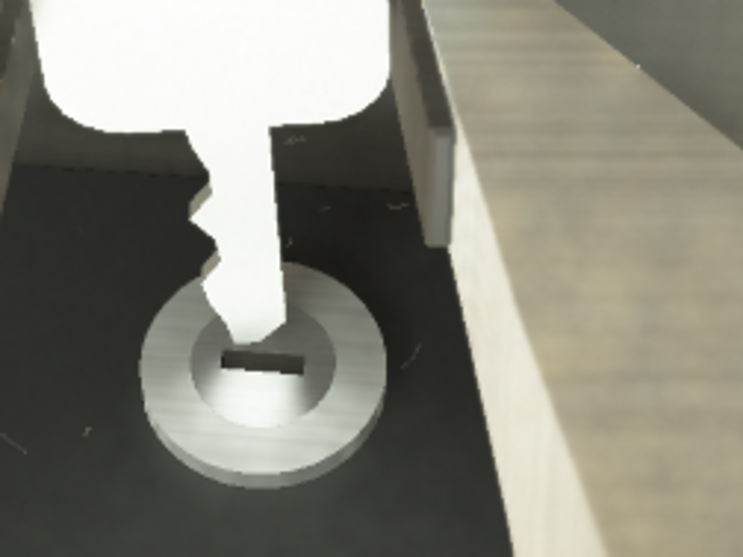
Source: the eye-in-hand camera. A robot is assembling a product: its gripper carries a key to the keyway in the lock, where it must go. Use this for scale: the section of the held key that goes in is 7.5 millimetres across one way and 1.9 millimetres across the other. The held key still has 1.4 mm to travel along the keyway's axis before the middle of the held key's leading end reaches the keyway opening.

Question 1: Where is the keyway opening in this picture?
(262, 362)

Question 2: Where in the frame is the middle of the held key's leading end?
(246, 334)

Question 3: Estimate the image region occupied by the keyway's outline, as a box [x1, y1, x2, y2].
[220, 349, 305, 375]

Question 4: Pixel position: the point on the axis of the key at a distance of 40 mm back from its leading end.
(212, 26)

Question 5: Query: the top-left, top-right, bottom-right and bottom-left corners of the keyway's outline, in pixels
(223, 349), (305, 355), (303, 375), (220, 368)

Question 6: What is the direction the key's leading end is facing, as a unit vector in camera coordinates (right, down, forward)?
[0.08, 0.76, 0.65]

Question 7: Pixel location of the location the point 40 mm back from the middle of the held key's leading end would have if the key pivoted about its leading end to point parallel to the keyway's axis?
(226, 46)

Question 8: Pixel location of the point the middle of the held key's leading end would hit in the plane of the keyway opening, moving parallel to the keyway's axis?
(247, 343)

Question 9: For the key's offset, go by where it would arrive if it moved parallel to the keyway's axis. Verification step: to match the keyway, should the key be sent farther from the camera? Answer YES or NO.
NO

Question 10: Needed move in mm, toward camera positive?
2.2 mm

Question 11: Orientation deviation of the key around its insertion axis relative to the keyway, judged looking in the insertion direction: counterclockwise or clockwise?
counterclockwise

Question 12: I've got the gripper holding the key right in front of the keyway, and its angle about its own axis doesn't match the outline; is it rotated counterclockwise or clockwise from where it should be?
It's rotated 7° counterclockwise from where it should be.

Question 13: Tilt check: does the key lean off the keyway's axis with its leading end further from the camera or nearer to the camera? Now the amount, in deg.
Nearer, 3°

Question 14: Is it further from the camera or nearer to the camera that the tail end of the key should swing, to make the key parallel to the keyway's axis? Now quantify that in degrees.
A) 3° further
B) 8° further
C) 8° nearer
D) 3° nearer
D

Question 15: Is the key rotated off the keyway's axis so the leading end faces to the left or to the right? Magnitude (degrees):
Right, 1°
